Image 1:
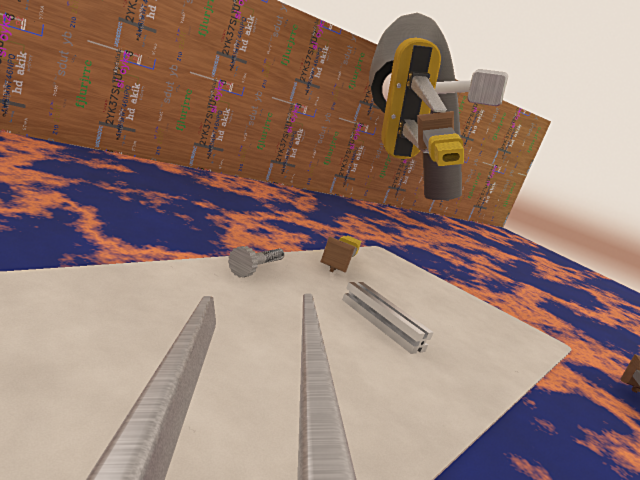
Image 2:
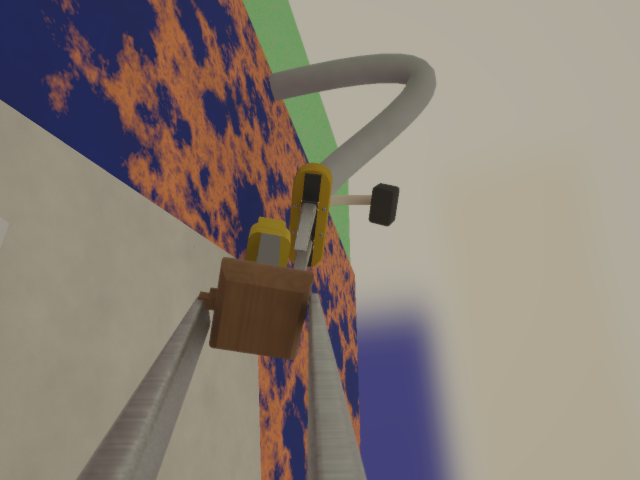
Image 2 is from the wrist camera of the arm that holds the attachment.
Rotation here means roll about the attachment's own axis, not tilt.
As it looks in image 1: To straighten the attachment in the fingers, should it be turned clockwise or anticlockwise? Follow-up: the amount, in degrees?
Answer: clockwise, 13.1°

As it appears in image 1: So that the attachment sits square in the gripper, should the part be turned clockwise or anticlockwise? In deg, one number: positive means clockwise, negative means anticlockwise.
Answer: +13.1

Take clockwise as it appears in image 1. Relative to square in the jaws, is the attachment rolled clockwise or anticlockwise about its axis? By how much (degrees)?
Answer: anticlockwise, 13.1°

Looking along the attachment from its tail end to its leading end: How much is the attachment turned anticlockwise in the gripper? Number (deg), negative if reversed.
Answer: -13.1

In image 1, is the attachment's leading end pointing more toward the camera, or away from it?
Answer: toward
